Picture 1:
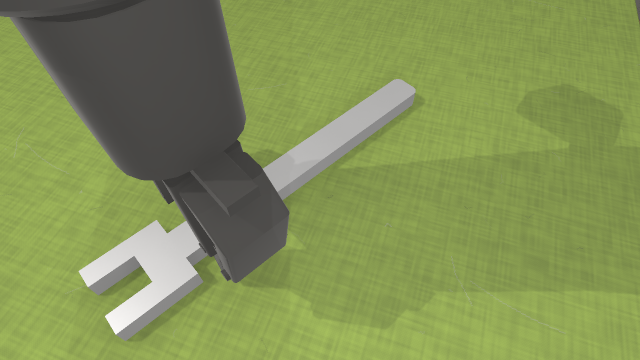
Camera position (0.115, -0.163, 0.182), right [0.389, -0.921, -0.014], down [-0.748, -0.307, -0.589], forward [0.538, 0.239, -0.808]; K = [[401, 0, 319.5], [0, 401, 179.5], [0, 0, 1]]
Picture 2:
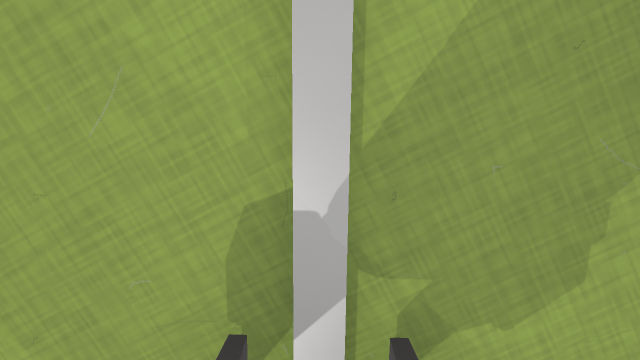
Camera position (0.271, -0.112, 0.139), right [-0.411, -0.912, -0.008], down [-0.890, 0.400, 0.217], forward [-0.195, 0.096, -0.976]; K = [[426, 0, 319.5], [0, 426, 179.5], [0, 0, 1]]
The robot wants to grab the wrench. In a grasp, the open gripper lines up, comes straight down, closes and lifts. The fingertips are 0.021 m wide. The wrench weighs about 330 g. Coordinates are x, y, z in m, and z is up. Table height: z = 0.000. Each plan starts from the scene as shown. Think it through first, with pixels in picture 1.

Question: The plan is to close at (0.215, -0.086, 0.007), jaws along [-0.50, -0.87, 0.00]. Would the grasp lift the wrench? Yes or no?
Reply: Open fingertips: (242, 160) and (292, 219)
Their height above the table: 0.007 m
Way in: clear.
The fingers overlap it by 0.003 m from their tips.
Width at the pads: 0.018 m
Once gripped, the pads press on it head-on.
Weight: about 330 g
Center of mass: (268, 187), 0.002 m horizontally from the middle of where it's gripped
The pads can hold that.
Answer: Yes

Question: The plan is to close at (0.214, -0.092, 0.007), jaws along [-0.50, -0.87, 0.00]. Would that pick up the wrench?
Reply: Open fingertips: (250, 165) and (302, 226)
Their height above the table: 0.007 m
Way in: clear.
The fingers overlap it by 0.004 m from their tips.
Width at the pads: 0.017 m
Once gripped, the pads press on it head-on.
Weight: about 330 g
Center of mass: (268, 187), 0.000 m horizontally from the middle of where it's gripped
The pads can hold that.
Answer: Yes.

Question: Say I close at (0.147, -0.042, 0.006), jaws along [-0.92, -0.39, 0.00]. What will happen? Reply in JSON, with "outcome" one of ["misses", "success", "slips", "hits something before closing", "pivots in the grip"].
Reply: Open fingertips: (98, 324) and (130, 225)
Their height above the table: 0.006 m
Way in: a finger hits the wrench at (108, 322).
Answer: {"outcome": "hits something before closing"}

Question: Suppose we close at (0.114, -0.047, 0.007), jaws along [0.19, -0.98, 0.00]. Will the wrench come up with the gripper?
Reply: Open fingertips: (20, 330) and (124, 354)
Their height above the table: 0.007 m
Way in: clear.
The fingers overlap it by 0.003 m from their tips.
They only catch its edge, so the first finger pushes it aside.
Answer: No.

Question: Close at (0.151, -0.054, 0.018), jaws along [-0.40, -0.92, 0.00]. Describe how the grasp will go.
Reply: Open fingertips: (105, 226) and (159, 300)
Their height above the table: 0.018 m
Way in: clear.
Between the pads: nothing. They close 0.008 m short of it.
Answer: The fingers miss it, and close on air.
